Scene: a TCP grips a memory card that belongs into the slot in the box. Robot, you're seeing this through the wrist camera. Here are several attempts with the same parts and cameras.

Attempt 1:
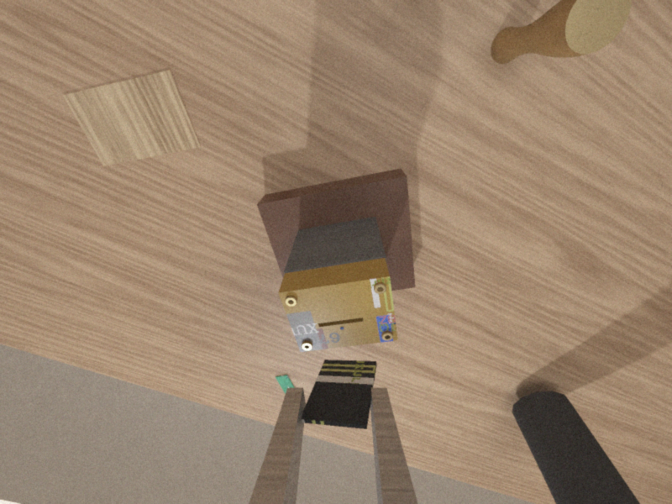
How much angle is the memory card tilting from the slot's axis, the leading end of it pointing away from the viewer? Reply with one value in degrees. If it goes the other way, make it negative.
11
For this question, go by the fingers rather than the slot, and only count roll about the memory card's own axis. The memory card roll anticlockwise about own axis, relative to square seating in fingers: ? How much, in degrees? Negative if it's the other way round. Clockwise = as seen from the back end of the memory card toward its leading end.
7
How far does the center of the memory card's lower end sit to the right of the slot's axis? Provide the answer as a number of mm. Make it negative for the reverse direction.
4.7
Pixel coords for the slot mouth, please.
(340, 322)
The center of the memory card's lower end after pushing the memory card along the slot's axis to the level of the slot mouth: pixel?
(349, 320)

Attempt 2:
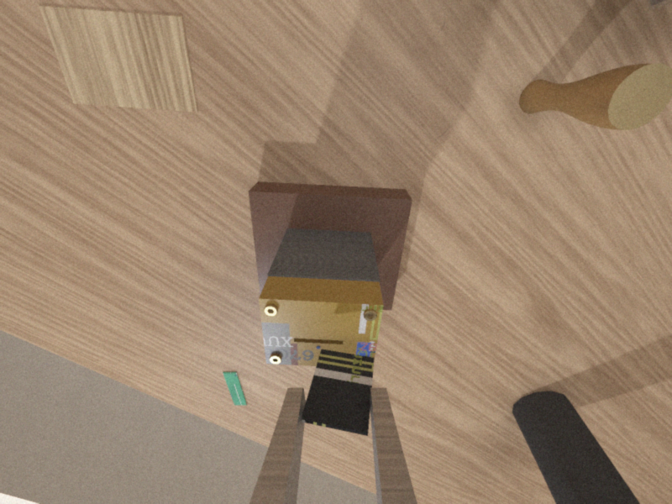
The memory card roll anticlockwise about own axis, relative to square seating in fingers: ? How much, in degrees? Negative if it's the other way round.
-4
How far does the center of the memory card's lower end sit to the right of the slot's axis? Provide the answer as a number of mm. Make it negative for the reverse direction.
13.9
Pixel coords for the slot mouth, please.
(318, 341)
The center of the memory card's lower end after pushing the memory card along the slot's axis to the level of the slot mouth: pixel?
(347, 334)

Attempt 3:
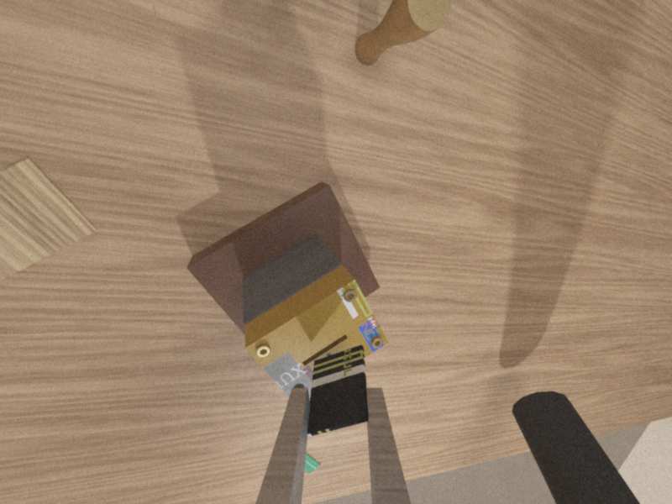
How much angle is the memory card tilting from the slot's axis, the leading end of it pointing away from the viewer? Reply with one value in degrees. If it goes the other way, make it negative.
-3
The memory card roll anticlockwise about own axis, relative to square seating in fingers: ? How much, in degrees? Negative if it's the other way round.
25
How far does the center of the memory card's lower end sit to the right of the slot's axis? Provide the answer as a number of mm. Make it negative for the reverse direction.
4.9
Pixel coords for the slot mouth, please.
(325, 350)
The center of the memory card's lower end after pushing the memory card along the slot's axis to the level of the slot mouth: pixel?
(332, 340)

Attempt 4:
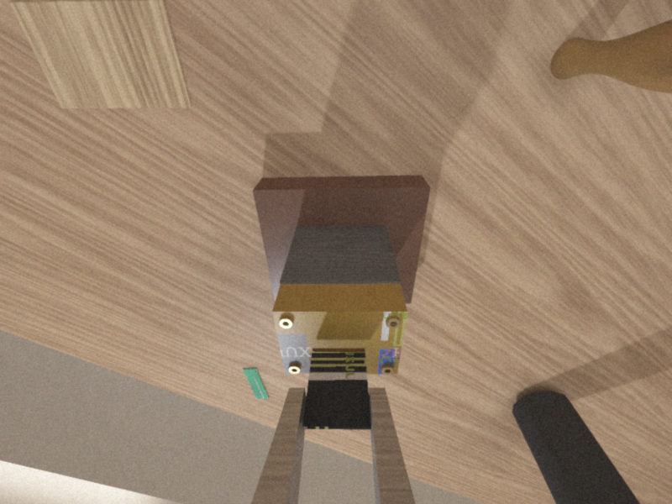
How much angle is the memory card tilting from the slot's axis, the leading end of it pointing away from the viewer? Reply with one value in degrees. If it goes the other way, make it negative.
4
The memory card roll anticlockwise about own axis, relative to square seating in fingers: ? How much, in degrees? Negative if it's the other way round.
0
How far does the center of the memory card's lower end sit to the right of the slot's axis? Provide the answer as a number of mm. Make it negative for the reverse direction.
0.1
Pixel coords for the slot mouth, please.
(338, 350)
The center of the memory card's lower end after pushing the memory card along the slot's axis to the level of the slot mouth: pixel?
(338, 346)

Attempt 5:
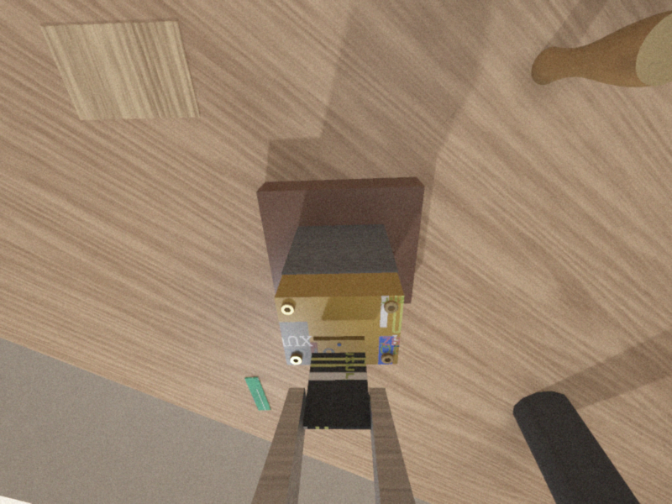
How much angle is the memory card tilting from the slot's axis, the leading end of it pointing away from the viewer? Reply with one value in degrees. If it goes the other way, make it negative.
0
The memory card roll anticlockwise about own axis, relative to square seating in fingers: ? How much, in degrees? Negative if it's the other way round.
0
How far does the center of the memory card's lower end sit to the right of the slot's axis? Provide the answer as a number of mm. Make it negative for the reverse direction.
0.0
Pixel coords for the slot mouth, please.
(338, 338)
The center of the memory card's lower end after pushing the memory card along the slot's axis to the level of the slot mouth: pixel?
(338, 338)

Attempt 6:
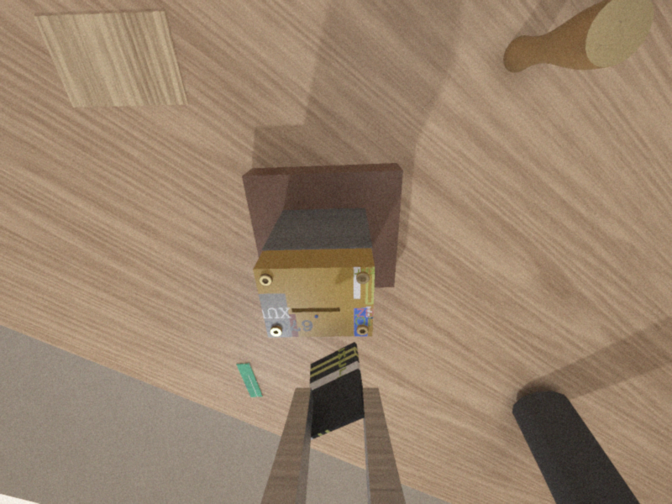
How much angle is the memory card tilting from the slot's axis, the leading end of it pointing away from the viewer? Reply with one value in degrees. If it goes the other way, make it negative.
0
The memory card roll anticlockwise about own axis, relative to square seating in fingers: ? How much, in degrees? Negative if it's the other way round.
32
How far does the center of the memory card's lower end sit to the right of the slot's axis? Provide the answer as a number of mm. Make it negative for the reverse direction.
10.1
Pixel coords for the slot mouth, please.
(315, 310)
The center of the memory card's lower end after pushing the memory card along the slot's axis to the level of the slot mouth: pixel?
(334, 320)

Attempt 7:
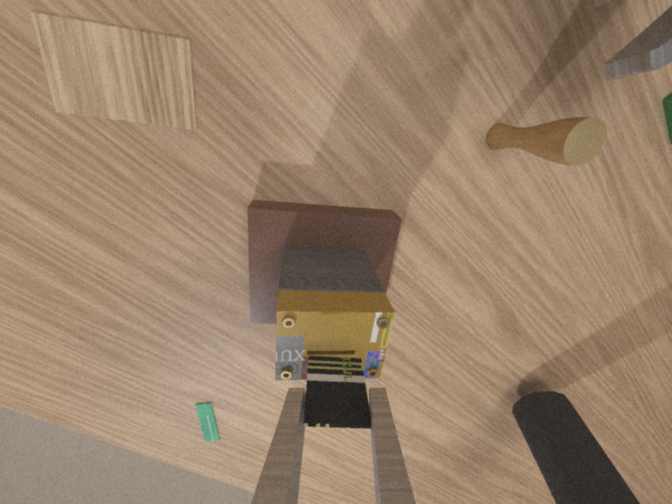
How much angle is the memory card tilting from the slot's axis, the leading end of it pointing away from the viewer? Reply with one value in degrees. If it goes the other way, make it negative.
3
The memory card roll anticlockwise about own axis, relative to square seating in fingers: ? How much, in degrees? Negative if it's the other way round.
-8
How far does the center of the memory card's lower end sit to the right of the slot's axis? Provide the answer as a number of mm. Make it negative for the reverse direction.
1.4
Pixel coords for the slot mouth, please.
(331, 352)
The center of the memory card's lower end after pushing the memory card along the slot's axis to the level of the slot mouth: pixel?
(332, 339)

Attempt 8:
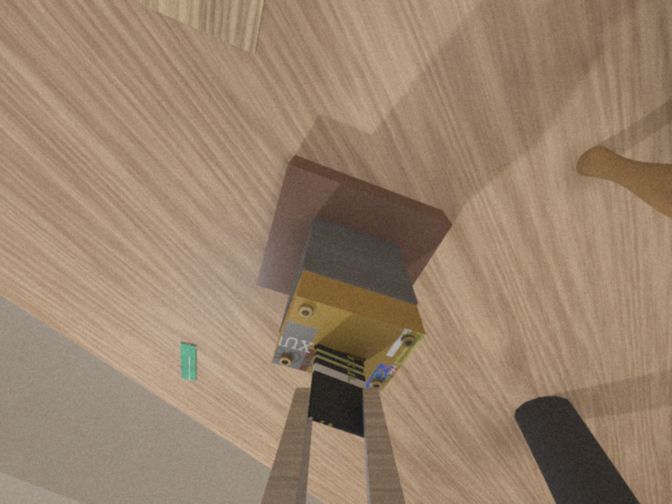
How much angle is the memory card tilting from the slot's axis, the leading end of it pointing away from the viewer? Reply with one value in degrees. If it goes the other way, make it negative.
2
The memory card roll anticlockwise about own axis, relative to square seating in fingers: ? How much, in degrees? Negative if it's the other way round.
-31
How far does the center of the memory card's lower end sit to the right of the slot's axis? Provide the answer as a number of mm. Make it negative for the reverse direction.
0.0
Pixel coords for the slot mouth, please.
(340, 353)
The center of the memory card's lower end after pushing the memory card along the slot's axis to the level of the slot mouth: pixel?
(340, 353)
